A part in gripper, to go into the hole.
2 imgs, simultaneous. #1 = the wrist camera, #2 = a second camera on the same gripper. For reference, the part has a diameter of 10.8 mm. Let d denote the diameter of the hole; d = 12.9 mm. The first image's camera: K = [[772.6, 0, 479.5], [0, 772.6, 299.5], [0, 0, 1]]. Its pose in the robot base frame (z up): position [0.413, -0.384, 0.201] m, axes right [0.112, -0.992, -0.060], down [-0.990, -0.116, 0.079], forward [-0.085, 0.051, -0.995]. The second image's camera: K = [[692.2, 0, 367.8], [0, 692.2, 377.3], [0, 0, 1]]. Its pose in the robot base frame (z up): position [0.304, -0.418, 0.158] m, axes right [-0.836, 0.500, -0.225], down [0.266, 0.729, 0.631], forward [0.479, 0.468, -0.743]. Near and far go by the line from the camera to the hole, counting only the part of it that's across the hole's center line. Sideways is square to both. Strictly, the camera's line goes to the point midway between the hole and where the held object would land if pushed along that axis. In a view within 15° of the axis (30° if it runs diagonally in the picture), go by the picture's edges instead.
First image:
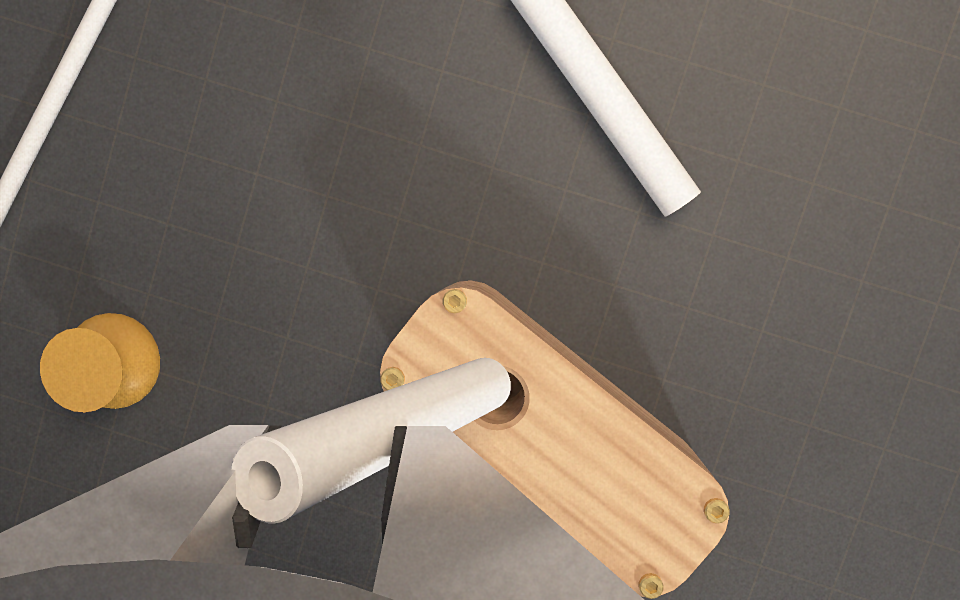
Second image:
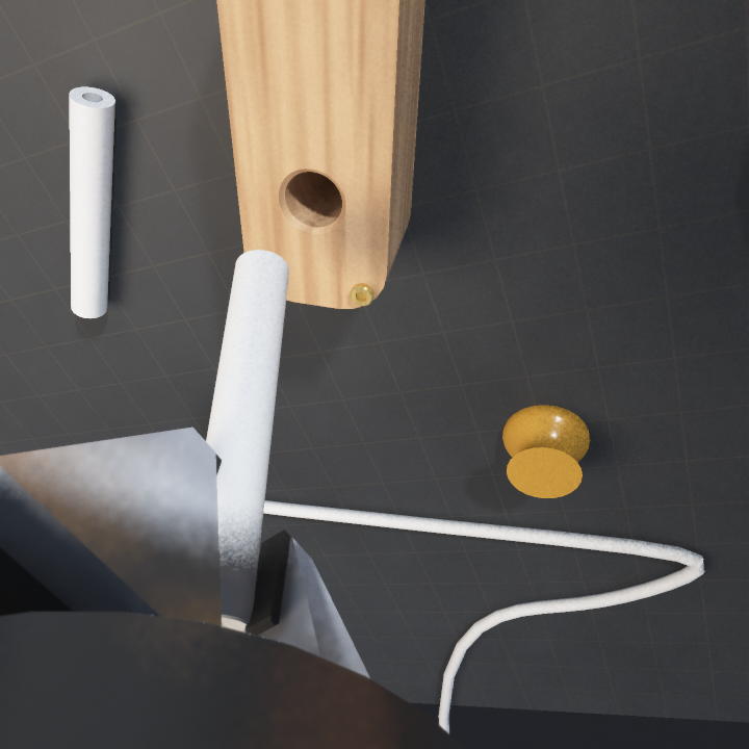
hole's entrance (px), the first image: [496, 397]
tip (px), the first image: [486, 383]
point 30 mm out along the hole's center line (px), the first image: [490, 429]
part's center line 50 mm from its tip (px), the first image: [353, 442]
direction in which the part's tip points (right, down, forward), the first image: [0.39, -0.07, 0.92]
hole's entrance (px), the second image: [312, 202]
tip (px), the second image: [262, 268]
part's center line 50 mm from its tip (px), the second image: [231, 499]
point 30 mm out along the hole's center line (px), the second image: [265, 274]
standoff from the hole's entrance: 20 mm
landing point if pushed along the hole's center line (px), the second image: [292, 222]
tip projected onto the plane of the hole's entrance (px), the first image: [490, 367]
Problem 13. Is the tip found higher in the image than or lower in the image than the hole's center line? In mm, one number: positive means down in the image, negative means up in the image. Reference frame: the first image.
-7
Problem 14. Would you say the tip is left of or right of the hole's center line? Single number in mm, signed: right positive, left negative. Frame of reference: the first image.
-1
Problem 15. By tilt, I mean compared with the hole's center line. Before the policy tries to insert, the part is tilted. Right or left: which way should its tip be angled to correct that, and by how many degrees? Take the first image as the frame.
Left, 20 degrees
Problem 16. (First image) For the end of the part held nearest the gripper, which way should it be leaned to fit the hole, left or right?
right
